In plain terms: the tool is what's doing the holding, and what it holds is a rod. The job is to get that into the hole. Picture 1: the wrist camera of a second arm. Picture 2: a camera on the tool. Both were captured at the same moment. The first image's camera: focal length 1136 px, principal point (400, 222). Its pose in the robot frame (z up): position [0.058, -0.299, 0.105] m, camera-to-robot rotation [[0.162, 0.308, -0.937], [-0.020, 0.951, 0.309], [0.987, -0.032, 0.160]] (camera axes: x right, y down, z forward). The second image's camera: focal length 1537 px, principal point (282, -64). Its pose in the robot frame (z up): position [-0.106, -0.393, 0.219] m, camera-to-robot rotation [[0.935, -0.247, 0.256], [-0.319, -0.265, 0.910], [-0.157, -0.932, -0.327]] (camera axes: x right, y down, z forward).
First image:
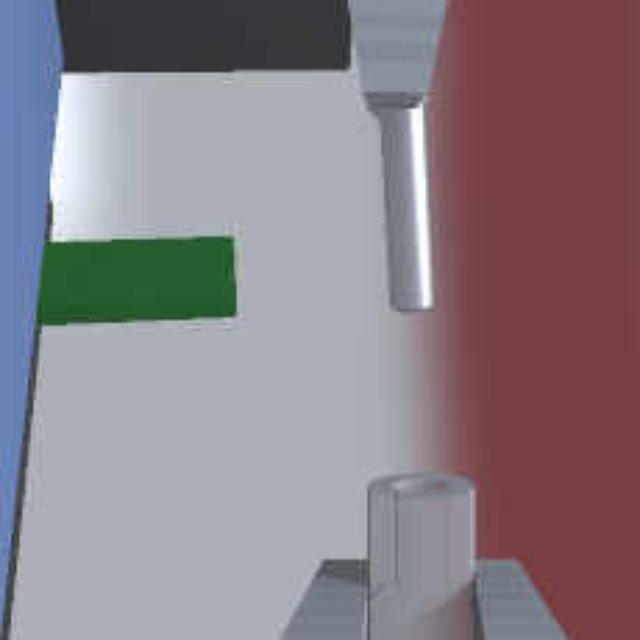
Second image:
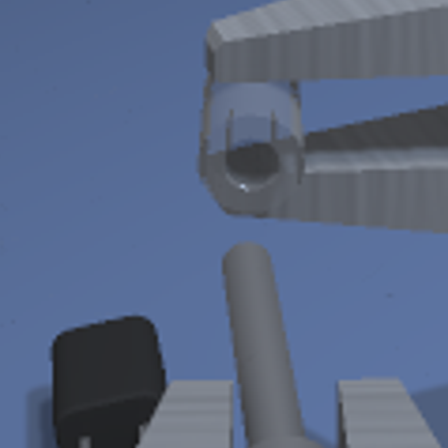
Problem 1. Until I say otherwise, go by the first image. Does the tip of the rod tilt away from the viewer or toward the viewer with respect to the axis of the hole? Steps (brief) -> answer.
If it were straight, the rod would be seen about 85° from end-on
It's seen about 80° from end-on
Its tail end leans 85 - 80 = 5° toward the viewer, so its tip points away from the viewer
=> away
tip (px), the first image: (411, 309)
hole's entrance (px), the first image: (420, 485)
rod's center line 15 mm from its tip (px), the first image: (406, 192)
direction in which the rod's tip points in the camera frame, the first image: [0.05, 0.99, 0.10]
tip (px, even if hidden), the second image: (246, 260)
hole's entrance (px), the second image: (251, 164)
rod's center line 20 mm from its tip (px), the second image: (263, 368)
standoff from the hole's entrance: 22.3 mm
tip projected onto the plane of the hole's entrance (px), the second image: (247, 172)
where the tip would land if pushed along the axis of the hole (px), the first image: (411, 484)
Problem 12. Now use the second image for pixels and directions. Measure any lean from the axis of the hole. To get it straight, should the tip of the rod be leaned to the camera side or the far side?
Lean it 3° to the far side.
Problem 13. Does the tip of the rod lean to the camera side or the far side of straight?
It leans to the camera side, by 3°.
